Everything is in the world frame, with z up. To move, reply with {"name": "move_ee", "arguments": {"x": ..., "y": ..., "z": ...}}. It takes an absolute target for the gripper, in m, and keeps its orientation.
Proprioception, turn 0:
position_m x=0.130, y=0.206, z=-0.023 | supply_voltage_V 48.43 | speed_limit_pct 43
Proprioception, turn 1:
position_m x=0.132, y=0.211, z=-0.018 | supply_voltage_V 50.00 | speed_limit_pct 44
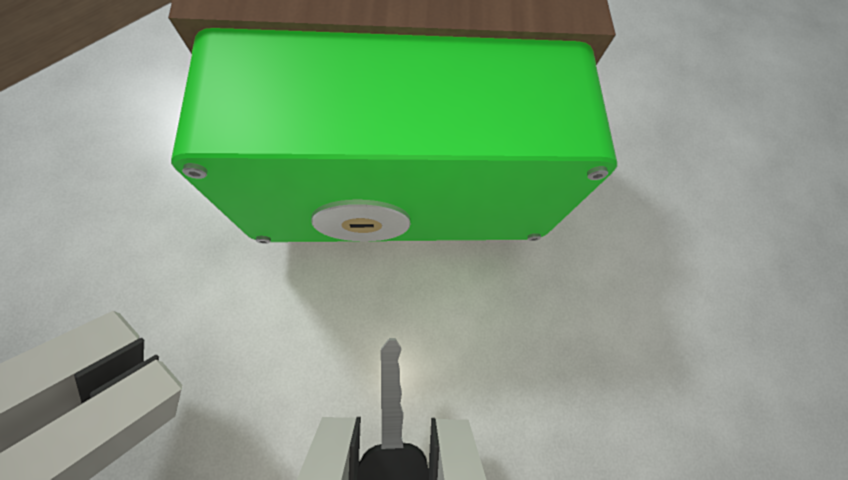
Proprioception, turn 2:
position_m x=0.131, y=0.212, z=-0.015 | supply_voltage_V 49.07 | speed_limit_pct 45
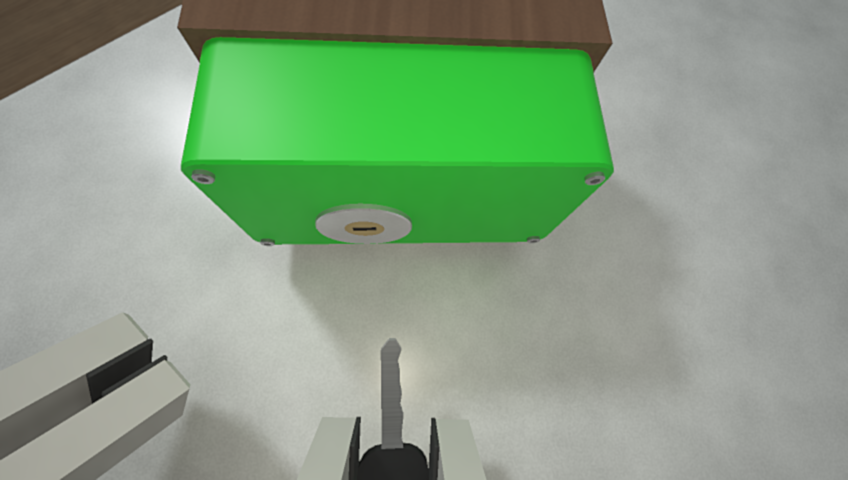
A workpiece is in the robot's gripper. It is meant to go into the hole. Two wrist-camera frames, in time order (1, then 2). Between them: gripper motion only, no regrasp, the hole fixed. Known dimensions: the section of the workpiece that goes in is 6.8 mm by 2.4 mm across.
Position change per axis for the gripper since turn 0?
x=0.001, y=0.006, z=0.008

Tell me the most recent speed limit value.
45%

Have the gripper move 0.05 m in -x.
{"name": "move_ee", "arguments": {"x": 0.081, "y": 0.212, "z": -0.015}}
